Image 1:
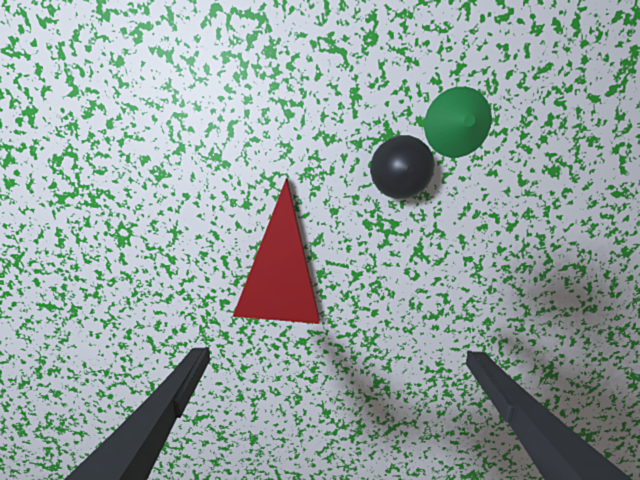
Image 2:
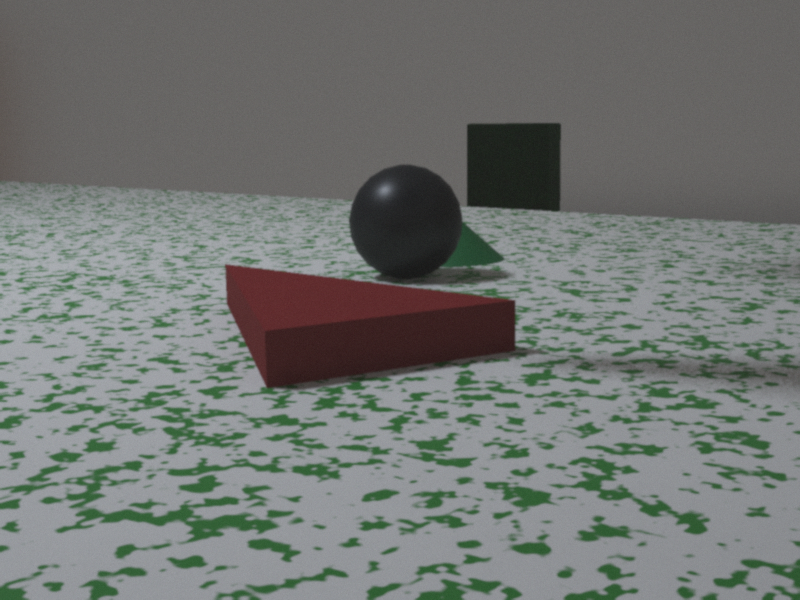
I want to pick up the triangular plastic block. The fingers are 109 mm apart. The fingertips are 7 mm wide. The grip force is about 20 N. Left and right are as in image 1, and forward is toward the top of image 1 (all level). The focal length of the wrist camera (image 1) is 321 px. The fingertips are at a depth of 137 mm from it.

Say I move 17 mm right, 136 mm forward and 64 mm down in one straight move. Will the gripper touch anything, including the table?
No

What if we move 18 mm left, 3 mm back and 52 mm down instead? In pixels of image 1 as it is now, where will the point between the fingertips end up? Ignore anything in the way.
(303, 305)

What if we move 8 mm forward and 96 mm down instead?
(330, 262)
